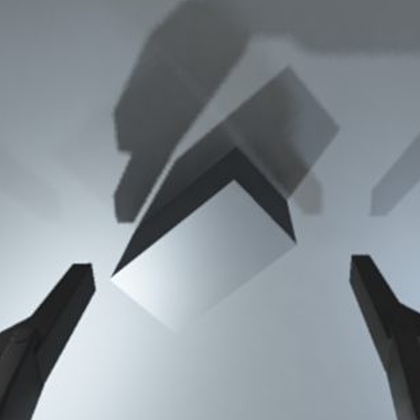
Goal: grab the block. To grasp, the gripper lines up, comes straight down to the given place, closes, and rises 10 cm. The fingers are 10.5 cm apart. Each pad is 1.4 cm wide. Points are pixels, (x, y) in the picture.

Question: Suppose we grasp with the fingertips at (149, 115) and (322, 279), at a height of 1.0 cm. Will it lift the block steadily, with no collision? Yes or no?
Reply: Yes
